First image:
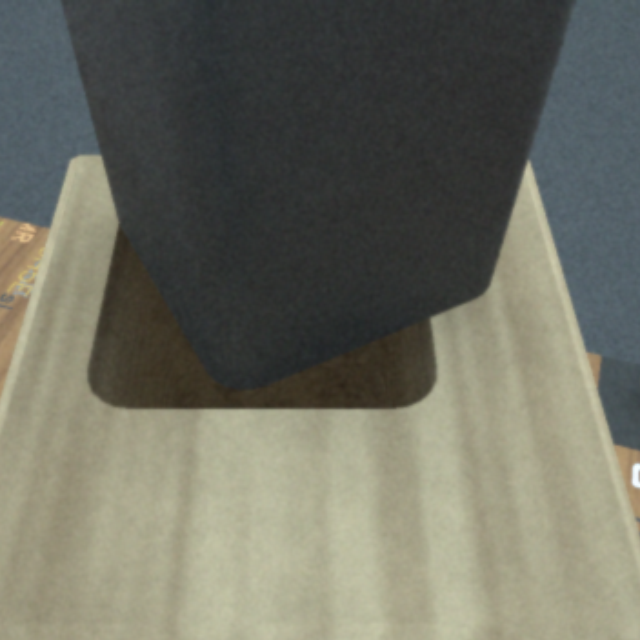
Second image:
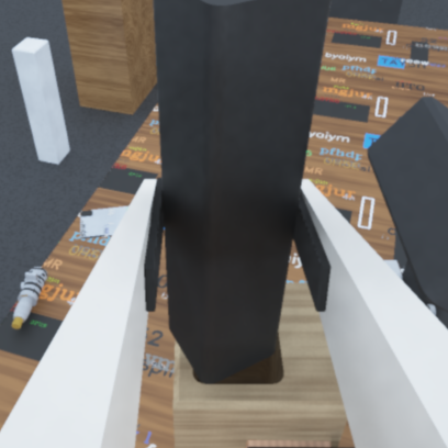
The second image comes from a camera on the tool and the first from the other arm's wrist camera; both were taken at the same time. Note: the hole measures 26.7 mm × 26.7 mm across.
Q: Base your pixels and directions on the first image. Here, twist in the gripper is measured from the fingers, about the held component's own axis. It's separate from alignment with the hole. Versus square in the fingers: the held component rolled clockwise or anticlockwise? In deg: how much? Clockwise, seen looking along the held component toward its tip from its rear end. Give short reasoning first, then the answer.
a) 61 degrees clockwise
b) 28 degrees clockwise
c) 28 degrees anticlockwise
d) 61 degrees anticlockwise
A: Across its tip, its midline runs from (159, 292) to (422, 197)
Square in the fingers, that would run from (149, 242) to (446, 242)
So it's rolled about 28° anticlockwise
Final answer: c
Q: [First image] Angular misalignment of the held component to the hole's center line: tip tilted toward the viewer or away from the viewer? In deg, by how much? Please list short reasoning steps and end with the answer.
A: If it were straight, the held component would be seen about 49° from end-on
It's seen about 49° from end-on
Its rear end leans 49 - 49 = 0°
Final answer: 0 degrees
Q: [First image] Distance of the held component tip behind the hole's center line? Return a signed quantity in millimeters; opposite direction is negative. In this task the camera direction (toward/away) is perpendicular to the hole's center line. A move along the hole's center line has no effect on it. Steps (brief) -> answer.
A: The first image: tip at (297, 242), hole at (265, 280)
The second image: tip at (221, 336), hole at (236, 344)
Let g be the gap along the axis, d the offset away from the first image's camera, and s the offset to the right in the first image
s ≈ 2.8 mm
In the first image it looks 3.1 mm out along the axis: 0.72 g + 0.69 d - 0.02 s = 3.1
In the second image it looks -4.9 mm across the axis (right is positive): -0.99 d - 0.16 s = -4.9
Solving: g = 0.1 mm, d = 4.5 mm
Final answer: 4.5
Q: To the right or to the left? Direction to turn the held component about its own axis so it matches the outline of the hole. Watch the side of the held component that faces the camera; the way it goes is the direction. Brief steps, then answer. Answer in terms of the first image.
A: Across its tip, its midline runs from (159, 292) to (422, 197)
Matched to the hole, that would run from (149, 242) to (446, 242)
So it's rolled about 28° to the right
Final answer: Left
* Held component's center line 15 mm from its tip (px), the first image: (297, 73)
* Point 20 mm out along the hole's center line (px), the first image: (252, 35)
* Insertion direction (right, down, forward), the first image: [0.00, 0.56, 0.83]
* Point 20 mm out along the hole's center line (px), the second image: (239, 302)
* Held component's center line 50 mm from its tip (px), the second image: (227, 218)
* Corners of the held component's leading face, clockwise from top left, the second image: (165, 322), (235, 292), (279, 351), (204, 388)
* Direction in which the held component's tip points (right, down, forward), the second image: [0.00, 0.76, 0.65]
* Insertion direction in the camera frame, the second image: [0.00, 0.76, 0.65]
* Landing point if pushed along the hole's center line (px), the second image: (221, 337)
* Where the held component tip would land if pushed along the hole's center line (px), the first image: (297, 243)
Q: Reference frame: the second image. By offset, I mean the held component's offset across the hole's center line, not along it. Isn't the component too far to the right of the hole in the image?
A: No
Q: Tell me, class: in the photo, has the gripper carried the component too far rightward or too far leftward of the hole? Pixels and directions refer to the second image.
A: It has carried it too far leftward.
